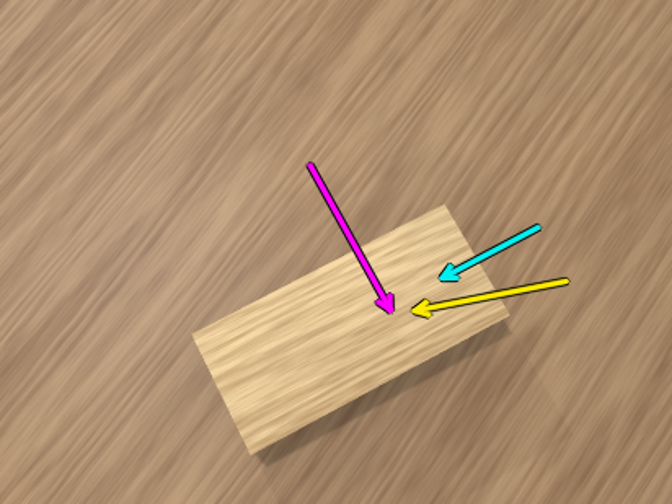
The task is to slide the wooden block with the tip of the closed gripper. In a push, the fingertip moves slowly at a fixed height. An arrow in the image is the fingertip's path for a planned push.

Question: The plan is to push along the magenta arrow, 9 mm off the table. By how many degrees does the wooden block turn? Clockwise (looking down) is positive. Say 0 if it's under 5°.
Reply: 33

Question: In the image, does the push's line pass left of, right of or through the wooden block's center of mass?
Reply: Right of it

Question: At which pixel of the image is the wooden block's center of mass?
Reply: (347, 327)

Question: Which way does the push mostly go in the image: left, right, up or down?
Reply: down

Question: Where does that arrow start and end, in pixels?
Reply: From (310, 165) to (390, 310)
